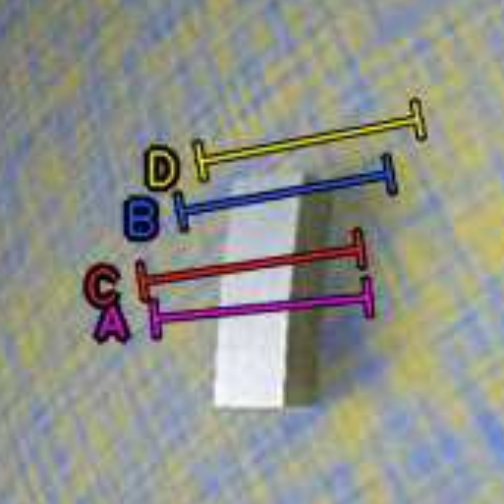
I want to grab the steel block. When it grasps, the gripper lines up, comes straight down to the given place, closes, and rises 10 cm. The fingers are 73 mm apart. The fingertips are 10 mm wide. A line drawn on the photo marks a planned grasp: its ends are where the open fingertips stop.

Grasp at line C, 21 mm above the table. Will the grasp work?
No
